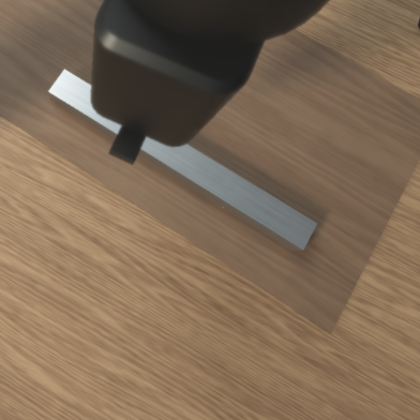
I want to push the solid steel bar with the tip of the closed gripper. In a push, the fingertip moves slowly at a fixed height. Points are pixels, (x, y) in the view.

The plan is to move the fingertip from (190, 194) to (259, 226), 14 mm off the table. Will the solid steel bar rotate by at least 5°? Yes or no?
No
